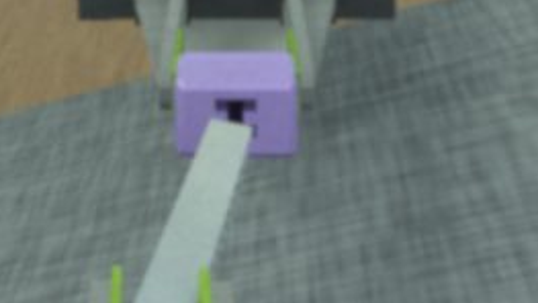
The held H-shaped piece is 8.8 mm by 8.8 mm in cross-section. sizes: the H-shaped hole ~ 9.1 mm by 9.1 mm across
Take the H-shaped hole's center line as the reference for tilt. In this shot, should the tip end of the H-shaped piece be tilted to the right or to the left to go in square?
It should be tilted to the left.
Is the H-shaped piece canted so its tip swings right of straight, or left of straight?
Right
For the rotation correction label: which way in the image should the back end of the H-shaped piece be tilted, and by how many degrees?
Right, 7.7°
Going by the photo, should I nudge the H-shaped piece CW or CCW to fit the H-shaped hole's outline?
Nudge it 8.3° CCW.
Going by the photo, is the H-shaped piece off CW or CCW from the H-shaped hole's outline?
It's off 8.3° CW.
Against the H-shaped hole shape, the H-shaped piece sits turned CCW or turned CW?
CW
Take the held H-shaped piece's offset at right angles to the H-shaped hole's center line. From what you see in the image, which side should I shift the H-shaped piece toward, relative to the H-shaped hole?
The right
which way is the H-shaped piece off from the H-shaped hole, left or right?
left
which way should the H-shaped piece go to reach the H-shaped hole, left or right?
right
